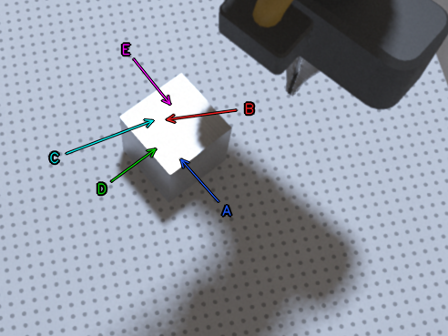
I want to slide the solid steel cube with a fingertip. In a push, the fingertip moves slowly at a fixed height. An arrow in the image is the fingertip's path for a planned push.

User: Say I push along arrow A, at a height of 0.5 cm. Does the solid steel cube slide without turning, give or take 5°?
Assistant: Yes.
